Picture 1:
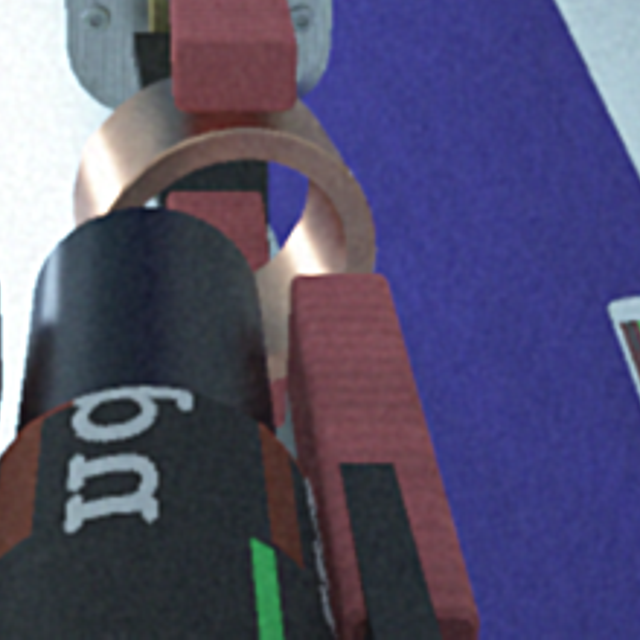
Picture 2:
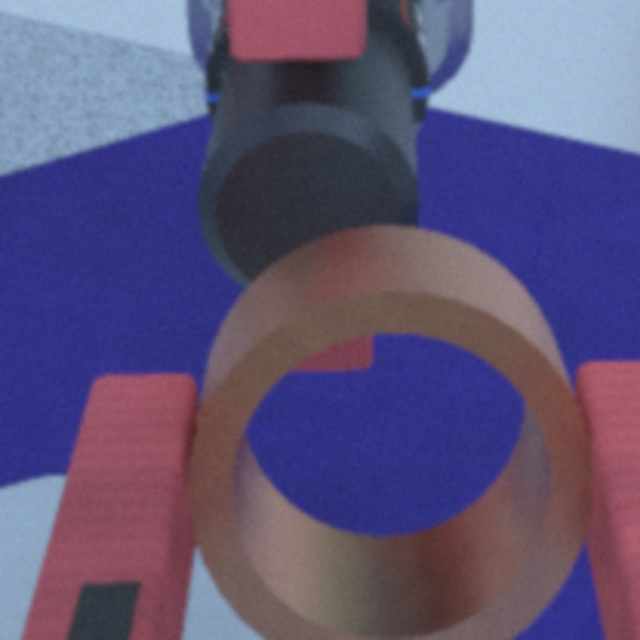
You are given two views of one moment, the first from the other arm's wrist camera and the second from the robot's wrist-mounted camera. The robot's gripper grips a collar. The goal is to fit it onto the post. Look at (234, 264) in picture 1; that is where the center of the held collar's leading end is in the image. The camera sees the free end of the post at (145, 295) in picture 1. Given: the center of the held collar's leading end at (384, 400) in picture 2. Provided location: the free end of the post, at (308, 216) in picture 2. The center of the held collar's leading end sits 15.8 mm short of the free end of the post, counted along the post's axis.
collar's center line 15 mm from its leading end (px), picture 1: (206, 196)
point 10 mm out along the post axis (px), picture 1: (145, 237)
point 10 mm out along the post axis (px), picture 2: (304, 270)
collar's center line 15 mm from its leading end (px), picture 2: (391, 485)
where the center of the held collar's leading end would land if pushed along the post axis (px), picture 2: (382, 303)
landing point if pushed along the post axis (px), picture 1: (244, 357)
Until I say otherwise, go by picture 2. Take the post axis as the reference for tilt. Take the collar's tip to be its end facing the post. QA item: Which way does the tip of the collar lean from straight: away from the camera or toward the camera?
The tip leans 9.6° away from the camera.
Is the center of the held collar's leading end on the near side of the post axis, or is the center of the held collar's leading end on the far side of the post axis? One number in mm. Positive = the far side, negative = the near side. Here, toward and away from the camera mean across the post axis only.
9.2
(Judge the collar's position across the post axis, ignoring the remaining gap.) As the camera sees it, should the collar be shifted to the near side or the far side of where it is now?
the near side
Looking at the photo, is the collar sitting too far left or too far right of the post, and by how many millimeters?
Too far right, 7.3 mm
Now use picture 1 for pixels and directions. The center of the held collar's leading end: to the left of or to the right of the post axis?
right
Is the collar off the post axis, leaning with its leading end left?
no
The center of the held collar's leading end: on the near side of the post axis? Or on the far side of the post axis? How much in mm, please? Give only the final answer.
far side, 7.4 mm
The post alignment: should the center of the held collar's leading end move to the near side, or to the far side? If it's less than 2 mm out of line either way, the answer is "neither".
near side
